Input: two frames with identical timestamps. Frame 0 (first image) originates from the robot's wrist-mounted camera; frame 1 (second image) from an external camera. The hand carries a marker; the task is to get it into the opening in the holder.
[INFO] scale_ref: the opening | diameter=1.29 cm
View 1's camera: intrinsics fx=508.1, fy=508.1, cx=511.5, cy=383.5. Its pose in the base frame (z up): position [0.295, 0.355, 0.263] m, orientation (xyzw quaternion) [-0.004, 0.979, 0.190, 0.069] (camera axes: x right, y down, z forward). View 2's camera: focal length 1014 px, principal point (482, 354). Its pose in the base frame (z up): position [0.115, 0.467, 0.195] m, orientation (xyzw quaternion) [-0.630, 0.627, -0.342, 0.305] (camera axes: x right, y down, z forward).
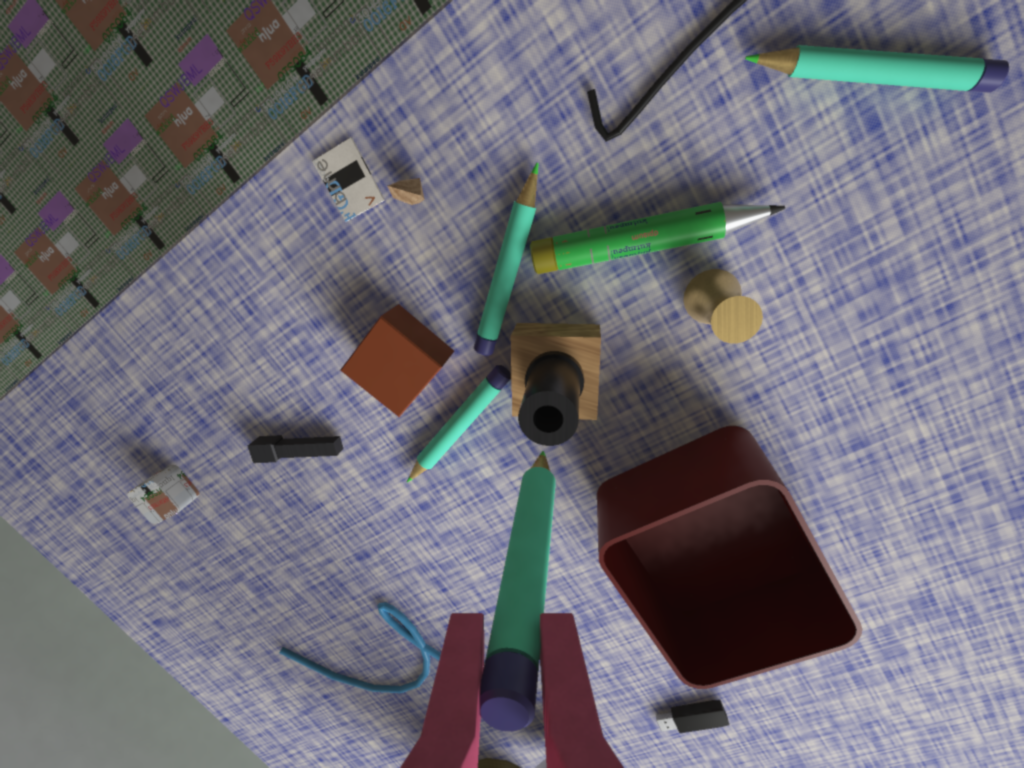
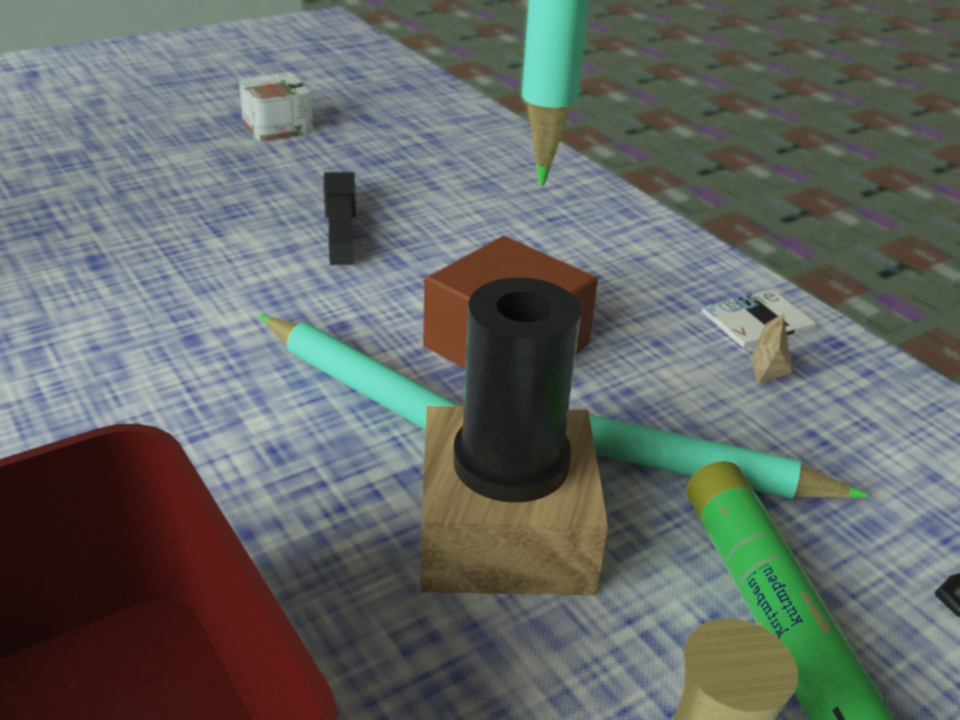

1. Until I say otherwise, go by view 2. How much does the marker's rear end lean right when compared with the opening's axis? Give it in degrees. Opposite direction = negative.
0
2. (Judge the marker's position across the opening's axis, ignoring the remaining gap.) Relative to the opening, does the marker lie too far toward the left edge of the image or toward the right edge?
It lies too far toward the right edge.
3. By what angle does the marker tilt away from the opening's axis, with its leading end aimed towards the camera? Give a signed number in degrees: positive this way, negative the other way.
0
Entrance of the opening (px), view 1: (548, 419)
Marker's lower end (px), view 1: (543, 452)
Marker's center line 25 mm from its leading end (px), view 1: (537, 491)
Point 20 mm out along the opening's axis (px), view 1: (544, 442)
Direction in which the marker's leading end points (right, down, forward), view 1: [0.13, -0.37, 0.92]
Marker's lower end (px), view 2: (541, 185)
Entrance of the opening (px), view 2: (524, 306)
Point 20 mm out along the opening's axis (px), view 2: (531, 228)
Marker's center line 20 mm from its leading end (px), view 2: (550, 93)
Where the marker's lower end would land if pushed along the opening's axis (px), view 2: (530, 307)
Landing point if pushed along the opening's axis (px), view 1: (548, 416)
